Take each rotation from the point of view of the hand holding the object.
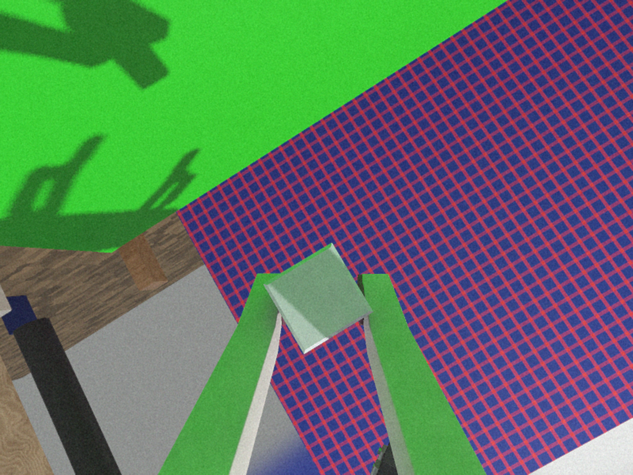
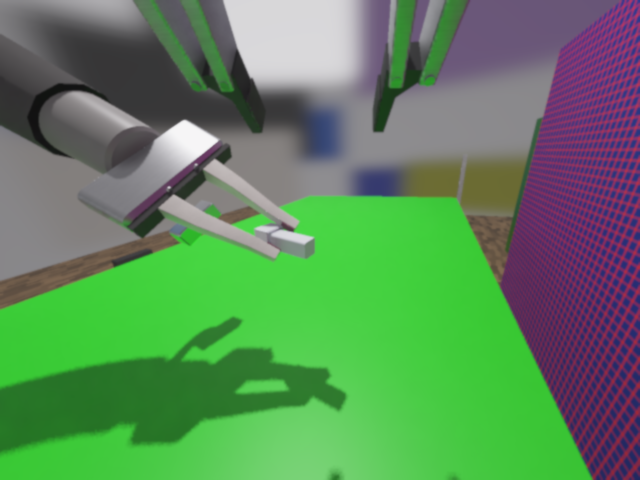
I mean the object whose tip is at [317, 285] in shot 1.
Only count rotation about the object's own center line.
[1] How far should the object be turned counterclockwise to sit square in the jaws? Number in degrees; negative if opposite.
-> -31
